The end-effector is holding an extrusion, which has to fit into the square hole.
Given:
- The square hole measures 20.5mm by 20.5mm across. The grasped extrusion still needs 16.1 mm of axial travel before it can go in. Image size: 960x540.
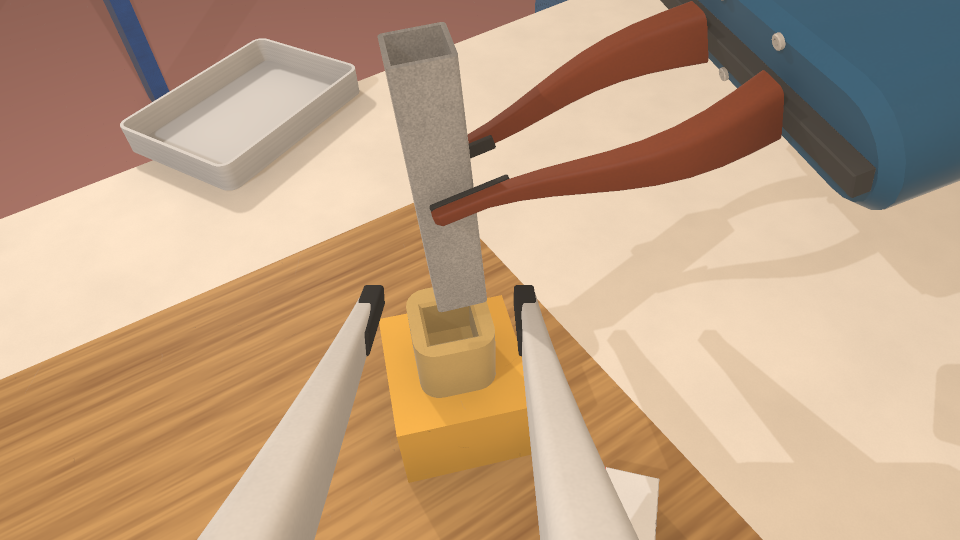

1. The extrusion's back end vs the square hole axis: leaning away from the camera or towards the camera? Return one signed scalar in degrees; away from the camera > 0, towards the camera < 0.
-1
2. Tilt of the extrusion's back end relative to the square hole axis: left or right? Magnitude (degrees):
3 degrees left
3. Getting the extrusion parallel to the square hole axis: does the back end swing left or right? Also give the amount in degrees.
3 degrees right
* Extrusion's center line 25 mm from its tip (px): (451, 246)
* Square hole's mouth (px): (449, 319)
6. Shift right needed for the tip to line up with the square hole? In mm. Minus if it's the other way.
-5
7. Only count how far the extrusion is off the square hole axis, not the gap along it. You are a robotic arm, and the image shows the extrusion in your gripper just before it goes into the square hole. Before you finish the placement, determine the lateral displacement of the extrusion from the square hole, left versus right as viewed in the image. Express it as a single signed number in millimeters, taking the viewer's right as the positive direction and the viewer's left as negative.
+5 mm
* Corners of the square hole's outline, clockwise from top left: (421, 306), (468, 297), (478, 333), (429, 343)
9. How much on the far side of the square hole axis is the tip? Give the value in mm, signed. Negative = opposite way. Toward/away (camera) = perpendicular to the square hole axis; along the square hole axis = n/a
3
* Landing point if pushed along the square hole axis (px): (460, 313)
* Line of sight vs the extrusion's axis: 40 degrees
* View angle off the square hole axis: 38 degrees
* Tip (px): (458, 288)
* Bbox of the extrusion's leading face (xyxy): [429, 265, 487, 313]
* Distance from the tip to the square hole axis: 6 mm
